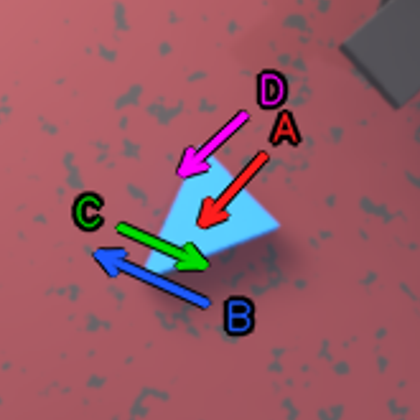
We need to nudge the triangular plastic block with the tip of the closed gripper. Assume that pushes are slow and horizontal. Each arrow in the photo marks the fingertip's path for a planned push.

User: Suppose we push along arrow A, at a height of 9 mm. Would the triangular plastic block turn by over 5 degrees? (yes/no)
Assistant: no
